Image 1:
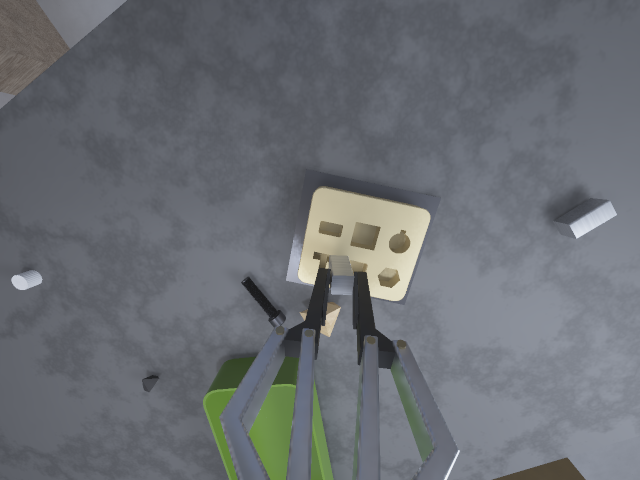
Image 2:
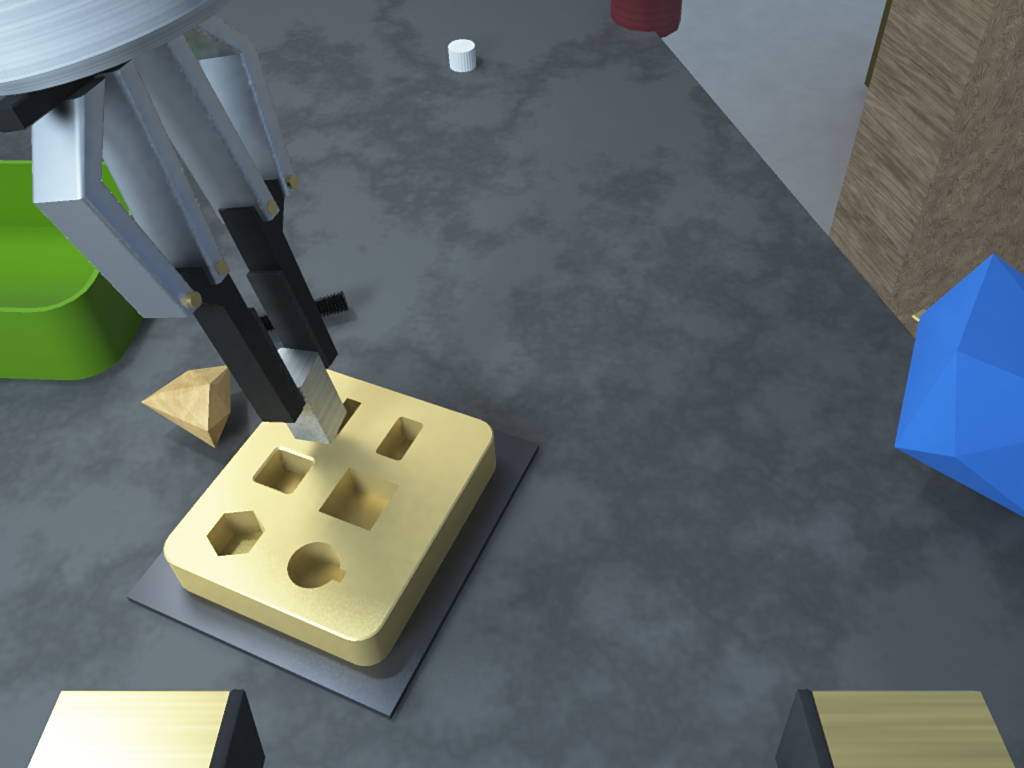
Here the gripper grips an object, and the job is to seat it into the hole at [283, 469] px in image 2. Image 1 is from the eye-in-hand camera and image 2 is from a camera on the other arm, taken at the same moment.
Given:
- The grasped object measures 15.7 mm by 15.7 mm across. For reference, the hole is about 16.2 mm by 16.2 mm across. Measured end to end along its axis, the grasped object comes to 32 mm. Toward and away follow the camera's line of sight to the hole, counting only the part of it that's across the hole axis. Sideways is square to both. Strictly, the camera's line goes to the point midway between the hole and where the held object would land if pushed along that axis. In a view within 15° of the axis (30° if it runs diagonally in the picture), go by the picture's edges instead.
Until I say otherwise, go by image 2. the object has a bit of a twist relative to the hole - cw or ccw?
ccw

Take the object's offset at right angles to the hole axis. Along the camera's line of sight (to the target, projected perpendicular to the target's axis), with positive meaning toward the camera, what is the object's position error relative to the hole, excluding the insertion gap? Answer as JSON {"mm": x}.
{"mm": -7.3}

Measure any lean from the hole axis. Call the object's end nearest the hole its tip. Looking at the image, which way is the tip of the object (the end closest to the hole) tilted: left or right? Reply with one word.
right

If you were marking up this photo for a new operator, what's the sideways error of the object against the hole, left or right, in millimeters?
Right, 17.3 mm

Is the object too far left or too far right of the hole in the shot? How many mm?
Right, 17.3 mm

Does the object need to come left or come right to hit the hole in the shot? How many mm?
Left, 17.3 mm
